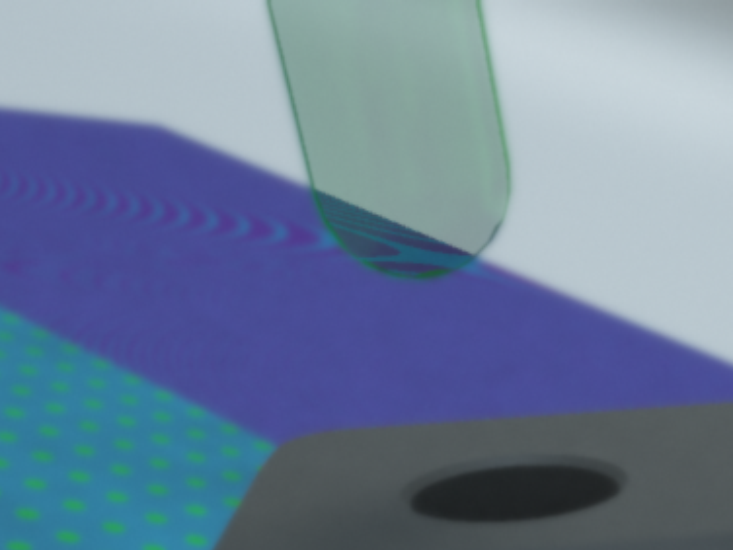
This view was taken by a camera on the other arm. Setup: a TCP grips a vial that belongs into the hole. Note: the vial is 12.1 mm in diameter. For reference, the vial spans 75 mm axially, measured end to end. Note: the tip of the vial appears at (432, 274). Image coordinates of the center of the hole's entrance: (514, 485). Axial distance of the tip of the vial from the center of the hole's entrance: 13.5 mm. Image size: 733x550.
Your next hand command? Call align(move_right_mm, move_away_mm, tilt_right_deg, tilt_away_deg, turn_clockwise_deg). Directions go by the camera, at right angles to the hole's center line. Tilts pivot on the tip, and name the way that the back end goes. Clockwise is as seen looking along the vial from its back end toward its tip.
align(3.9, -1.9, 6, 3, 0)
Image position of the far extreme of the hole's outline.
(510, 457)
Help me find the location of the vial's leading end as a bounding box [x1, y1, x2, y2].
[413, 269, 451, 280]
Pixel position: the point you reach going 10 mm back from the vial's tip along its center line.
(397, 107)
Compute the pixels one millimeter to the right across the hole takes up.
15.5
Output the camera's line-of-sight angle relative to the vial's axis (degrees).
79
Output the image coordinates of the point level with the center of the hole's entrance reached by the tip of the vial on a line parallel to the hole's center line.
(454, 482)
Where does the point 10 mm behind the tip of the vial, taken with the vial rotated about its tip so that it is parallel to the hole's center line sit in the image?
(415, 105)
